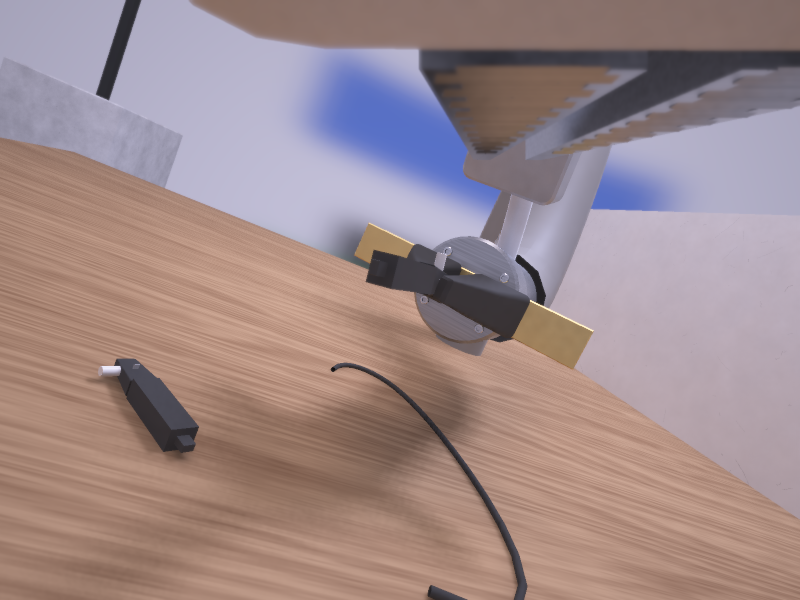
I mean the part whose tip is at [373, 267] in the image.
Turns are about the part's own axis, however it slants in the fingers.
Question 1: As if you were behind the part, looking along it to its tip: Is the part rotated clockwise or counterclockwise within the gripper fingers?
Clockwise
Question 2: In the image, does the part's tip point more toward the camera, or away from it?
Toward
